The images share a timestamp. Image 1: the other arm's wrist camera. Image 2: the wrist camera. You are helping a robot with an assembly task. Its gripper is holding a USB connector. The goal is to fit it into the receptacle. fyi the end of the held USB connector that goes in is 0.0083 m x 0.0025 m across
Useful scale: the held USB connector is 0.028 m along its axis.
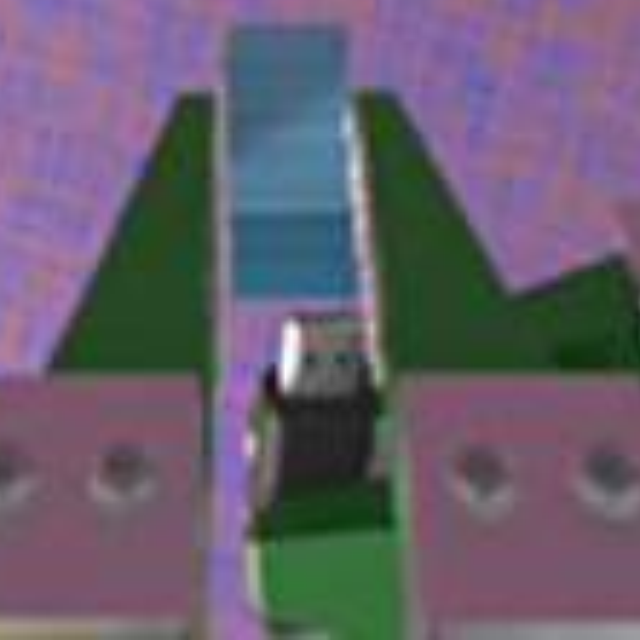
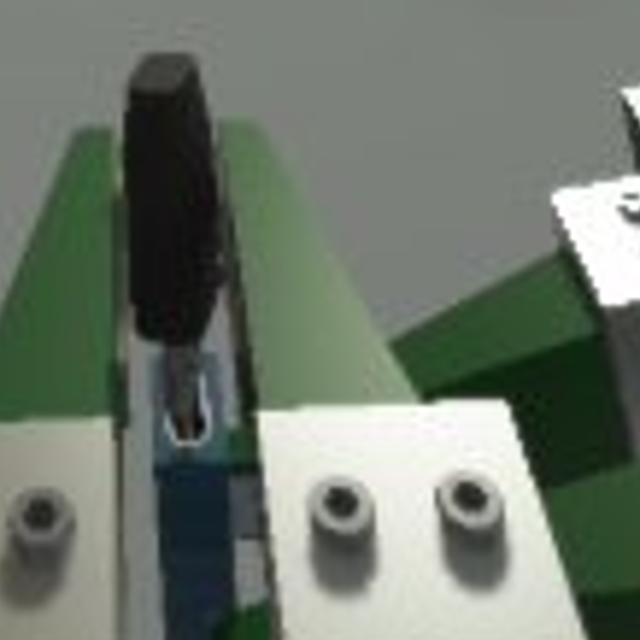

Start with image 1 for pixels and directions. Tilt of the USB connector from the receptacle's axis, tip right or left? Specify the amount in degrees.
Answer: Right, 9°

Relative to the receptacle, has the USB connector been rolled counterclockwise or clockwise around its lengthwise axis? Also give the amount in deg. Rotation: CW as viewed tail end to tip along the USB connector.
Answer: Clockwise, 15°

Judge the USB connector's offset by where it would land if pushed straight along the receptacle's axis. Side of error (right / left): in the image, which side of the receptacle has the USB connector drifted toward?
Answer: Right

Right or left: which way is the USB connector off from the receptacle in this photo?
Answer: It's off to the right.

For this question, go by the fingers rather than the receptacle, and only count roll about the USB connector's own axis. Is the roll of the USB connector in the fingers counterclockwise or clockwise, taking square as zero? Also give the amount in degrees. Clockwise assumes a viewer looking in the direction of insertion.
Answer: Clockwise, 15°
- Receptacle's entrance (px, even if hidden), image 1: x=293, y=277
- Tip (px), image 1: x=326, y=317
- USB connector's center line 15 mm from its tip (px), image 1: x=310, y=469
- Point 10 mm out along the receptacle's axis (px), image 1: x=297, y=379
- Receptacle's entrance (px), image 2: x=187, y=405
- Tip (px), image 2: x=184, y=391
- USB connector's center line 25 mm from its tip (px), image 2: x=164, y=107
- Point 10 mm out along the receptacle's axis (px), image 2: x=180, y=302
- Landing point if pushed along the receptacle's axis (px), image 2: x=187, y=433
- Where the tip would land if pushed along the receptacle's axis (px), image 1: x=324, y=276
